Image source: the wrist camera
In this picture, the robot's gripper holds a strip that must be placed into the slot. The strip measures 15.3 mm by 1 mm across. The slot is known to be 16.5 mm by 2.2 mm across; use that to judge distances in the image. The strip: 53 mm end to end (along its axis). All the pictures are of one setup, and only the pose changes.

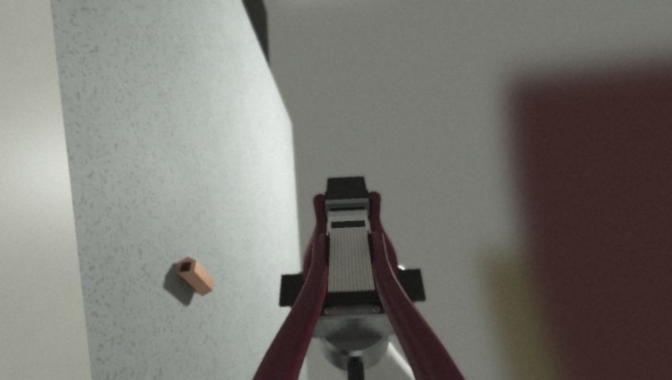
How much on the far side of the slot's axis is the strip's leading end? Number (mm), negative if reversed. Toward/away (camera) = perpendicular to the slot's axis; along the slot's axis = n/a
0
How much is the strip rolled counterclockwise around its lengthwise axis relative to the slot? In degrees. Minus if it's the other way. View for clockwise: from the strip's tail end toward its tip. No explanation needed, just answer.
0.0
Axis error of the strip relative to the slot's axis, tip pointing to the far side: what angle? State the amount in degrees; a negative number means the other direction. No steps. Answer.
0.0
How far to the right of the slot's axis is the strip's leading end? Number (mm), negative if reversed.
0
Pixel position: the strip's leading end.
(347, 217)
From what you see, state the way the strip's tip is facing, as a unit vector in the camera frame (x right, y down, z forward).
[0.01, -0.38, 0.93]

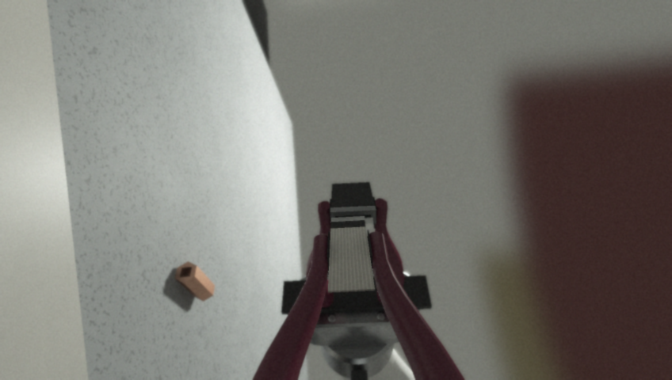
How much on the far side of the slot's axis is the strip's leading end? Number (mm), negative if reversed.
-1
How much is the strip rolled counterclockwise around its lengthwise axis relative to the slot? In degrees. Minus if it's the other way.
0.5
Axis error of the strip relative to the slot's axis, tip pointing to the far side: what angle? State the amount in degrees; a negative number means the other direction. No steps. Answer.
0.0
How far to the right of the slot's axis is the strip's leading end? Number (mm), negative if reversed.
-3
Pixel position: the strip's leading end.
(347, 217)
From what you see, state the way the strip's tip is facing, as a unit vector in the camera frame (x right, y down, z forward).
[0.01, -0.38, 0.93]

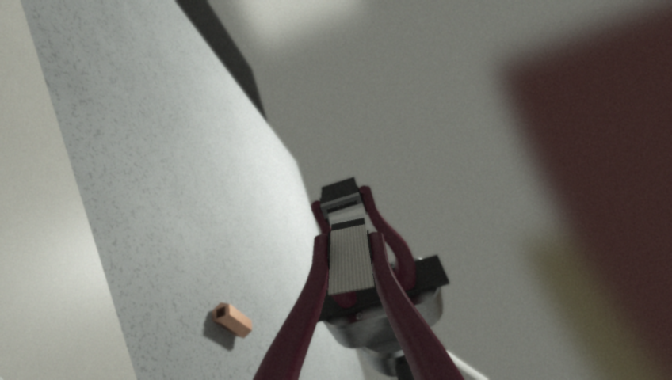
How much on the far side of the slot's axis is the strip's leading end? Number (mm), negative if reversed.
-2
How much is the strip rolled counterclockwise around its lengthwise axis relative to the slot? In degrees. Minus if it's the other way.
-4.9
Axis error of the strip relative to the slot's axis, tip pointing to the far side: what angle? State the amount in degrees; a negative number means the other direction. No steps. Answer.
-4.7
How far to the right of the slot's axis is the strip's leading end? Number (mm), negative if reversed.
2
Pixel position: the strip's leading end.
(347, 217)
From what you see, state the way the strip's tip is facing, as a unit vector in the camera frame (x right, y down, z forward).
[0.01, -0.38, 0.93]

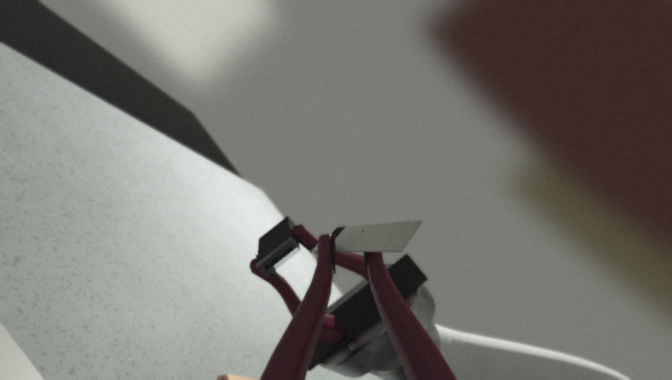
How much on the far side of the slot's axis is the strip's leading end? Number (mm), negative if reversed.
-9
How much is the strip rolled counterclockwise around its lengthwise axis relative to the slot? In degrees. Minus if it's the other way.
-3.2
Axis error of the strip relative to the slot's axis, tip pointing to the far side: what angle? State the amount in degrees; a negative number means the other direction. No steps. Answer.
17.1
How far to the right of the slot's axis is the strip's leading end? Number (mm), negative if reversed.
22
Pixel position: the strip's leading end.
(322, 239)
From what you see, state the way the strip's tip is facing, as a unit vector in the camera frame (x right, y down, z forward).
[-0.60, 0.13, 0.79]

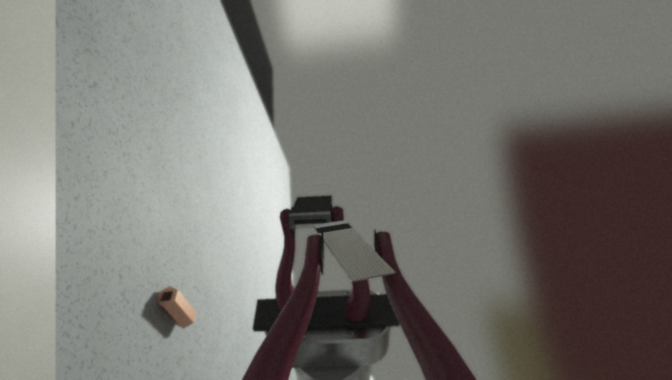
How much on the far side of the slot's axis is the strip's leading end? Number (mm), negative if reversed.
-7
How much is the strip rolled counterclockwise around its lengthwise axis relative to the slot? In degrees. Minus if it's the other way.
0.0
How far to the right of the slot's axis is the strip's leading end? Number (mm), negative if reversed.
10
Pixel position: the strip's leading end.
(329, 223)
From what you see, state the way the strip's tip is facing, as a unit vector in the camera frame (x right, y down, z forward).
[-0.29, -0.25, 0.93]
